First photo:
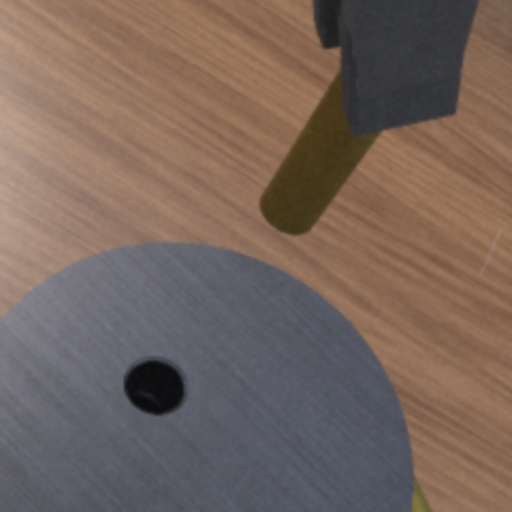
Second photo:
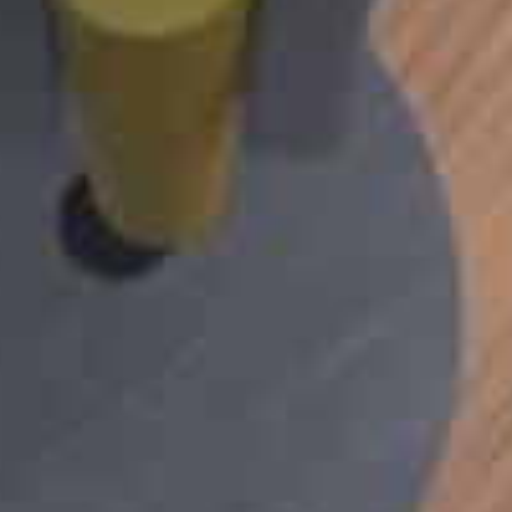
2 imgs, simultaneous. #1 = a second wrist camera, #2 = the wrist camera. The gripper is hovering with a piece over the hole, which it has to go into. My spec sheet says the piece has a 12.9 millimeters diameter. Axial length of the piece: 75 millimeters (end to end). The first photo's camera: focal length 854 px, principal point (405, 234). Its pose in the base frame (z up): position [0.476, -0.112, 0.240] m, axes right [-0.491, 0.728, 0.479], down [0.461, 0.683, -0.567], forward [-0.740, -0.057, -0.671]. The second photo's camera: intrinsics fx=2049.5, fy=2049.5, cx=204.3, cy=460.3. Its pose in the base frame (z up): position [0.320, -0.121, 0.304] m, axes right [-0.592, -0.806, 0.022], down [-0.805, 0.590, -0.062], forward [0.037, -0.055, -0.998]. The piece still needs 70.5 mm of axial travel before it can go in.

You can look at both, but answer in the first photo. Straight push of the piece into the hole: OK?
Not yet. Move the piece 3.6 mm left and 10.0 mm closer to the camera. Then guide it straight in.
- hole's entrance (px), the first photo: (156, 385)
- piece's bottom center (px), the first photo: (287, 210)
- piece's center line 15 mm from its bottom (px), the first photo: (316, 167)
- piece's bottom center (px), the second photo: (158, 180)
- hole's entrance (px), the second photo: (115, 219)
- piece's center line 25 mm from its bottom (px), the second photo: (156, 121)
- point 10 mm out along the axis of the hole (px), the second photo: (113, 204)
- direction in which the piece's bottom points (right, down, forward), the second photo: [-0.01, 0.06, 1.00]
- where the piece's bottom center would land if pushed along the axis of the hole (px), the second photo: (158, 287)
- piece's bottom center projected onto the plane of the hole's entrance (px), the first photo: (186, 364)
